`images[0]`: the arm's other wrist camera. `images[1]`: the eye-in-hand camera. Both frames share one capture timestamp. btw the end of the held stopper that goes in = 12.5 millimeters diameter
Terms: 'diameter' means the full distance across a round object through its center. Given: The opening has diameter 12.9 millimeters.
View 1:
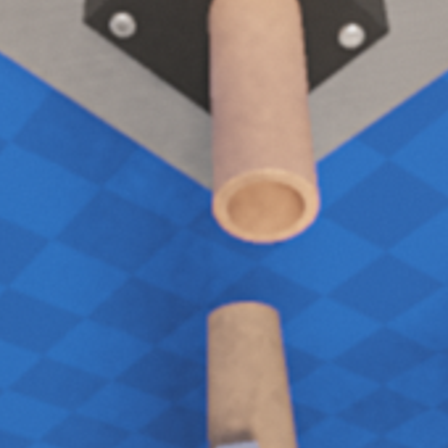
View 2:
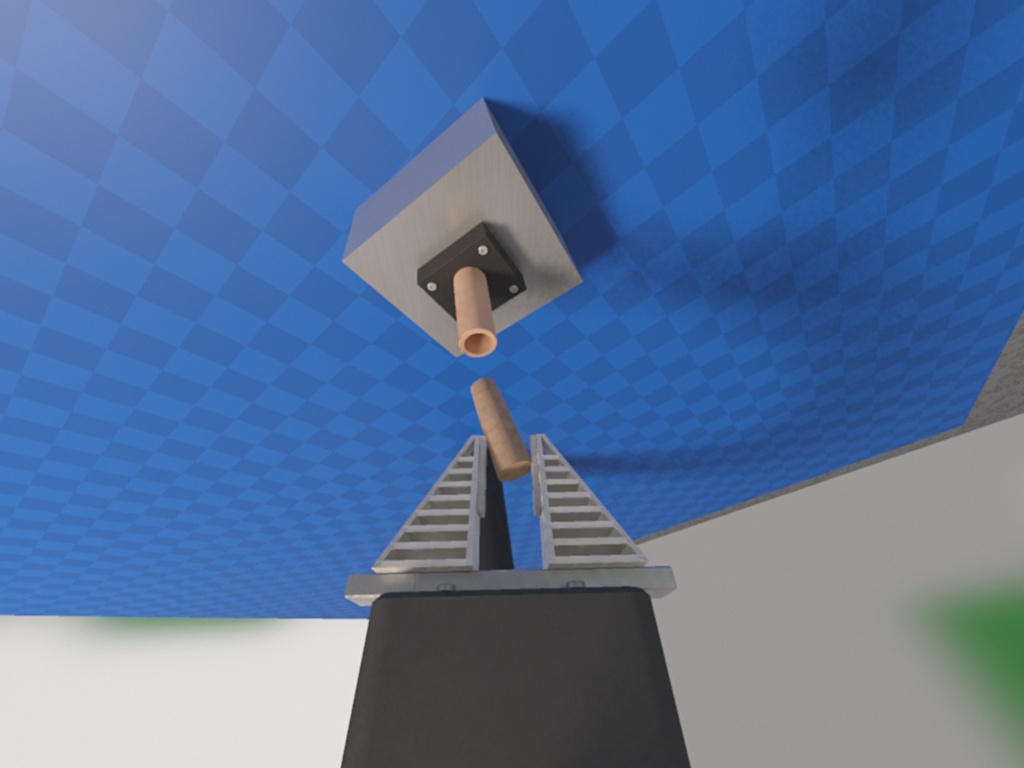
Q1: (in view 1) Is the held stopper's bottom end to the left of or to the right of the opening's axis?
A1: left

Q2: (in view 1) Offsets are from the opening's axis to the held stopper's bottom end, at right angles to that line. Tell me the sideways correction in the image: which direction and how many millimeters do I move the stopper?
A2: Right, 4.5 mm

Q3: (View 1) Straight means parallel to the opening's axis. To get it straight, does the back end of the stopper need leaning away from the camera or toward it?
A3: Toward the camera

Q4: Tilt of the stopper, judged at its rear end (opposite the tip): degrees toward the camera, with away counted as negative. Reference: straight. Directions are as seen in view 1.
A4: -10.4°

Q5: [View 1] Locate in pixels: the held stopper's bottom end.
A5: x=243, y=319

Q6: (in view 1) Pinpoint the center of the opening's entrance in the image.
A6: x=266, y=208

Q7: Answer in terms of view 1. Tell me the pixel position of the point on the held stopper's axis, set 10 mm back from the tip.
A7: x=247, y=380

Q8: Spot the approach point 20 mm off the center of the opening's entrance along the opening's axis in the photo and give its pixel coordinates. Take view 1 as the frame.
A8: x=272, y=307

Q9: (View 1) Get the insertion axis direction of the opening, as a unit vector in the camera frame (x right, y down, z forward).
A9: [-0.04, -0.84, 0.54]

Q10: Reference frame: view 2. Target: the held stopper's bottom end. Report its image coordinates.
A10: x=483, y=386

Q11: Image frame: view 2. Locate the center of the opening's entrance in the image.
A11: x=478, y=343

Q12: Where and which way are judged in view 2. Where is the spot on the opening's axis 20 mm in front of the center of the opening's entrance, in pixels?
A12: x=482, y=376

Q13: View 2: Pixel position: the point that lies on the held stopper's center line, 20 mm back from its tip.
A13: x=497, y=424

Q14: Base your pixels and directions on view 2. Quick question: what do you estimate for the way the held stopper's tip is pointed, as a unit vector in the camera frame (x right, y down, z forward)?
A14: [-0.32, -0.73, 0.60]

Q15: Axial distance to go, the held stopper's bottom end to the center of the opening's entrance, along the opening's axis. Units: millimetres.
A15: 21.5 mm

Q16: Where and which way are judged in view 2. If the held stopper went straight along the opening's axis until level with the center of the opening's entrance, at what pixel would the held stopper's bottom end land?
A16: x=478, y=351

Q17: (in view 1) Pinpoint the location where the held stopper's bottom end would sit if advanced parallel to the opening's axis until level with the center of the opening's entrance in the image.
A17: x=238, y=212
